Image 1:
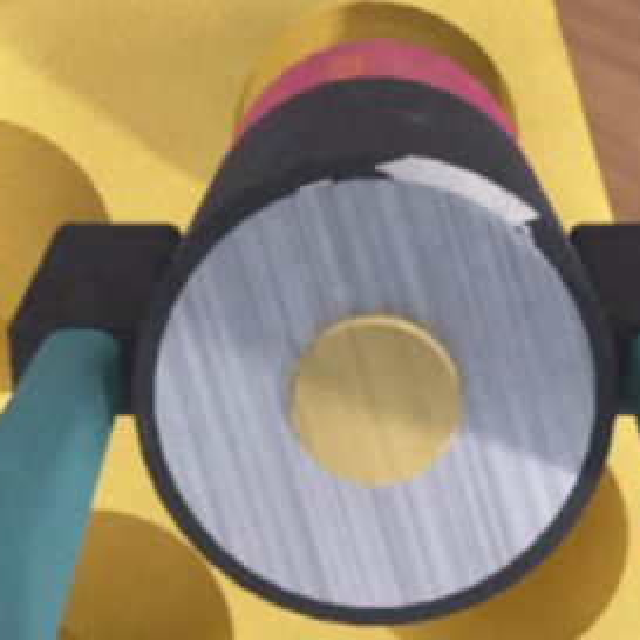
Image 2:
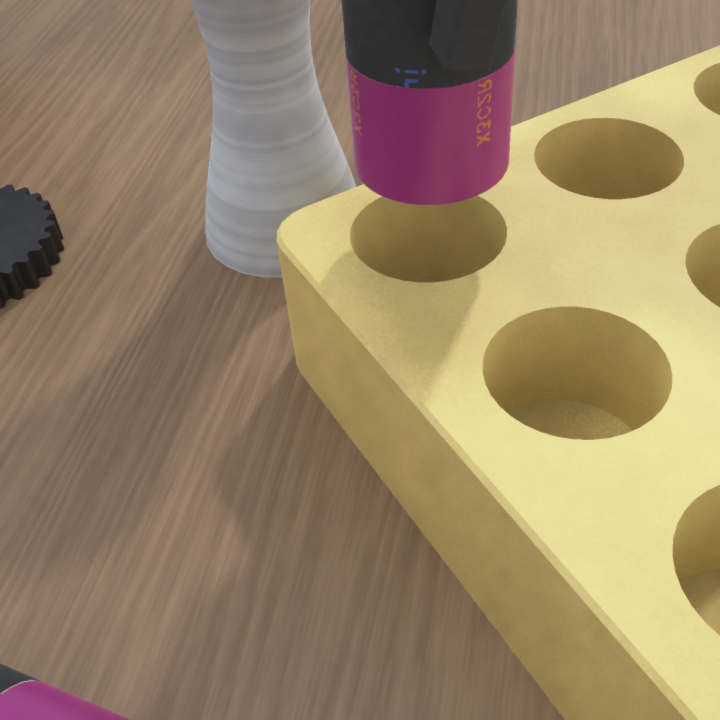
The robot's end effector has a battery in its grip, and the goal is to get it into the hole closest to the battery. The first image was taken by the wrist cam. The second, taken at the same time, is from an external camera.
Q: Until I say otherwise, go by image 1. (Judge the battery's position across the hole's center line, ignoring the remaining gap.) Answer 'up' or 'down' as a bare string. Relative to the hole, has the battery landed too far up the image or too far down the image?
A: down
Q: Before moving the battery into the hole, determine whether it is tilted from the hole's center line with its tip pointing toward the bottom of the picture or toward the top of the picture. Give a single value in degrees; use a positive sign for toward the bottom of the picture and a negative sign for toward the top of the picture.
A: -0.1
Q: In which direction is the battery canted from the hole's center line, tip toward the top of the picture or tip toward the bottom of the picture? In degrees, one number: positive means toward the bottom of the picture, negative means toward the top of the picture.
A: -0.1
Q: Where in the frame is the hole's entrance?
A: [376, 144]
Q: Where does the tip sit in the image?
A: [375, 187]
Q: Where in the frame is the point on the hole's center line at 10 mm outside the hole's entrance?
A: [375, 161]
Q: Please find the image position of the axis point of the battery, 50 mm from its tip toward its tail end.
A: [375, 340]
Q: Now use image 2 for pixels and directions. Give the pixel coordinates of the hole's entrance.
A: [427, 231]
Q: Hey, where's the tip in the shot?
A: [431, 161]
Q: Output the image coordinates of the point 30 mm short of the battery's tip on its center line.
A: [429, 28]
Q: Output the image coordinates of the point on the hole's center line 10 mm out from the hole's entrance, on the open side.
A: [427, 195]
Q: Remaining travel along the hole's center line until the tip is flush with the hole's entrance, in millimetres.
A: 19 mm
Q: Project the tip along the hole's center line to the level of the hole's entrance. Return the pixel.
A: [432, 230]
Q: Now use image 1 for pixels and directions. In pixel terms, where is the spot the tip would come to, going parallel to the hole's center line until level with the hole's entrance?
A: [376, 153]
